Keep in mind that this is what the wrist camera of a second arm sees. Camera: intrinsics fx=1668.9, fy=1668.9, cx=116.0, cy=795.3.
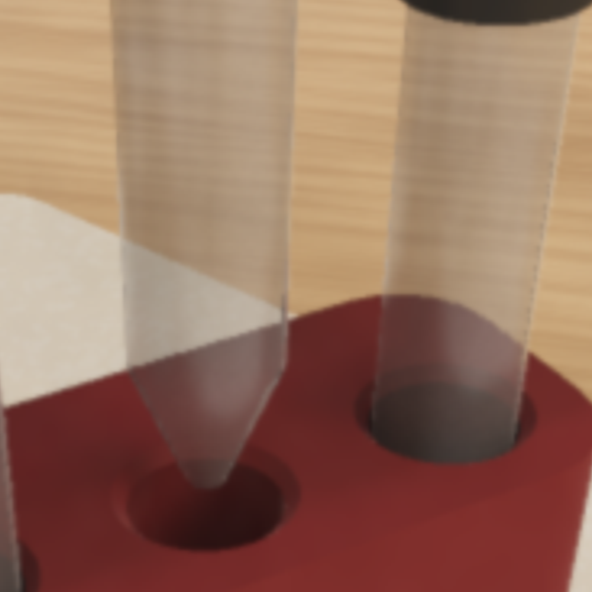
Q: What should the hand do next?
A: It's lined up and straight, so slide it straight in.

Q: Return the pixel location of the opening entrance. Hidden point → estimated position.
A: (205, 492)

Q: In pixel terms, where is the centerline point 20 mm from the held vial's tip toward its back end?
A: (205, 307)

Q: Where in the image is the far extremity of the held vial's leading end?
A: (206, 466)

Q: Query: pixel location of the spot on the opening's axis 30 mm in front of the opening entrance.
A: (205, 229)

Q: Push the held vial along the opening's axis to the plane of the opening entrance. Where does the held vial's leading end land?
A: (206, 492)
